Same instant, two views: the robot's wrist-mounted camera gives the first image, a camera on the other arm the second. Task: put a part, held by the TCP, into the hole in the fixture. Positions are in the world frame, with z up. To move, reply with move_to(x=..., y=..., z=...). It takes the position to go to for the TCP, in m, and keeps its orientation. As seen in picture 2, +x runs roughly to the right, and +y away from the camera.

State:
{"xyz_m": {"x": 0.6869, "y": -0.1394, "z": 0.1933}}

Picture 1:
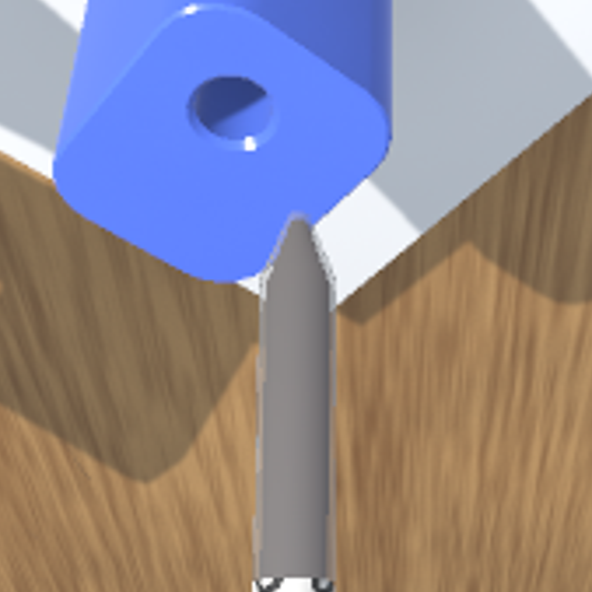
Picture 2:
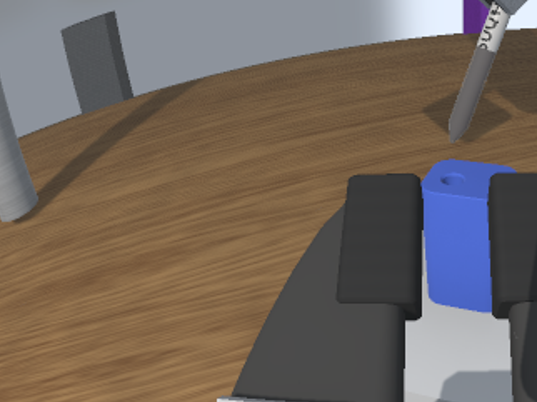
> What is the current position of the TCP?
{"x": 0.6869, "y": -0.1394, "z": 0.1933}
